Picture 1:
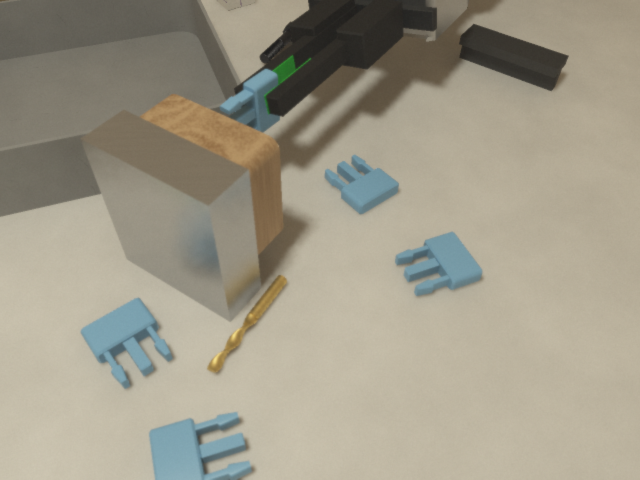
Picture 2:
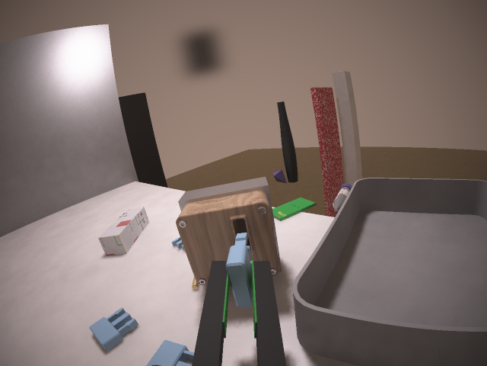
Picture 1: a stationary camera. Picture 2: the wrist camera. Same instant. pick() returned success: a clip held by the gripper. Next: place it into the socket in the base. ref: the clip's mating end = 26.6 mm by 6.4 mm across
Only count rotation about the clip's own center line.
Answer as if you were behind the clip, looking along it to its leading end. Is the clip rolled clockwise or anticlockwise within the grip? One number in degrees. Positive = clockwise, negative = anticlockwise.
-10.4

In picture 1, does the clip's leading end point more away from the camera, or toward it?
Toward

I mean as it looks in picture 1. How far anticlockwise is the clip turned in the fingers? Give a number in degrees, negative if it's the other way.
-10.4

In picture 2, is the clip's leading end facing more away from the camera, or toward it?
Away

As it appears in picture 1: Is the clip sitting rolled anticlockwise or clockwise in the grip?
Clockwise
